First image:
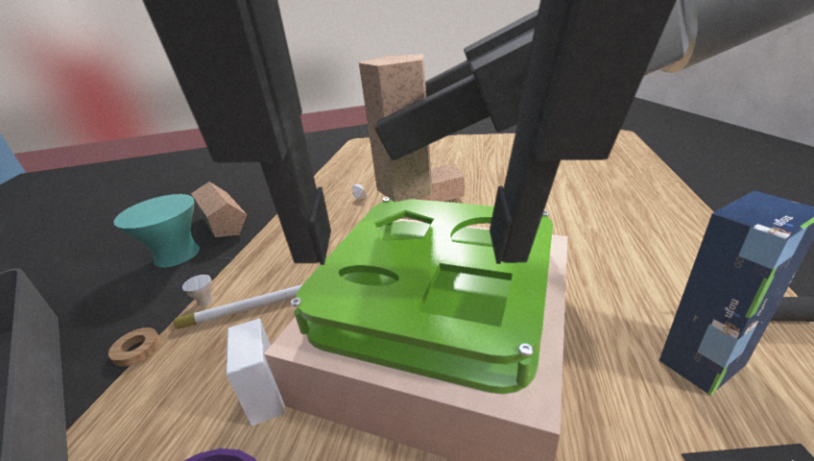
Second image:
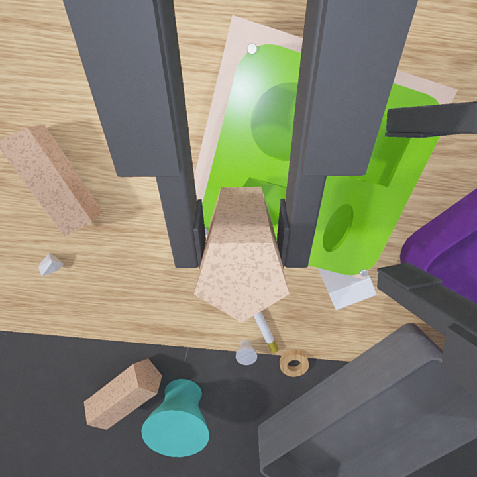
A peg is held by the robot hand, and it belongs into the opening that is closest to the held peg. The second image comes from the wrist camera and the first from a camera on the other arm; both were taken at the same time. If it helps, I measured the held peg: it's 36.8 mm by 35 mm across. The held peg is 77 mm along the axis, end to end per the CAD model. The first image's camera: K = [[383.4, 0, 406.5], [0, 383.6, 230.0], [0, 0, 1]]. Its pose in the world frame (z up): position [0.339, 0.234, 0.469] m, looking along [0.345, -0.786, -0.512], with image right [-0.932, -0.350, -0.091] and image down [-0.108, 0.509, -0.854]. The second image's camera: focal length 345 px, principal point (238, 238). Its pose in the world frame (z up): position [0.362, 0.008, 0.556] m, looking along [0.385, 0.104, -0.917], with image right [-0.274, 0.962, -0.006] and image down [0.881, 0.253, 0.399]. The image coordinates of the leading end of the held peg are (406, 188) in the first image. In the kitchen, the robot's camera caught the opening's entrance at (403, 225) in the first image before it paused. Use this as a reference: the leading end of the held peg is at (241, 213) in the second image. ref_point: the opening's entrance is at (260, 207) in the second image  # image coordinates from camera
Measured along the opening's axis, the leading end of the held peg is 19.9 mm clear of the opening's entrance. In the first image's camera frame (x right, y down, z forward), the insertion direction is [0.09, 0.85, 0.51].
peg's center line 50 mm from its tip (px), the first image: (398, 109)
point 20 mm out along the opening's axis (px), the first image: (400, 197)
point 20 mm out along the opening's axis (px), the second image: (262, 218)
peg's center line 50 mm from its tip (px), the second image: (241, 250)
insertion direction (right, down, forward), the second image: [0.01, -0.40, 0.92]
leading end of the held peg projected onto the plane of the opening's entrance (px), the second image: (241, 203)
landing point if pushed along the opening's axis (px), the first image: (409, 215)
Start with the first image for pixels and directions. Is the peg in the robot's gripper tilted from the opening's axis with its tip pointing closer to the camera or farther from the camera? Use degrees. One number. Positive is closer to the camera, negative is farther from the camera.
0.0
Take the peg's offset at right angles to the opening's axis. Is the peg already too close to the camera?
No
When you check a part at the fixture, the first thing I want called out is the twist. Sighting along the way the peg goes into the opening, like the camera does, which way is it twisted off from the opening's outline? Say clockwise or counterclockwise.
counterclockwise
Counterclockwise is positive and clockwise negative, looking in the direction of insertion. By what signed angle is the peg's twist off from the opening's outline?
+16.3°
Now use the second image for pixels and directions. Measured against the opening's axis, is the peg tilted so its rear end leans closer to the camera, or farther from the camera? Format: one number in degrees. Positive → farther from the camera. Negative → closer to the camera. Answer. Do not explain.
0.0
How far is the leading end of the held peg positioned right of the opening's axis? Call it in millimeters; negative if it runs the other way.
-12.1
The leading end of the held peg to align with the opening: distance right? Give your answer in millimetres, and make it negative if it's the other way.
12.1
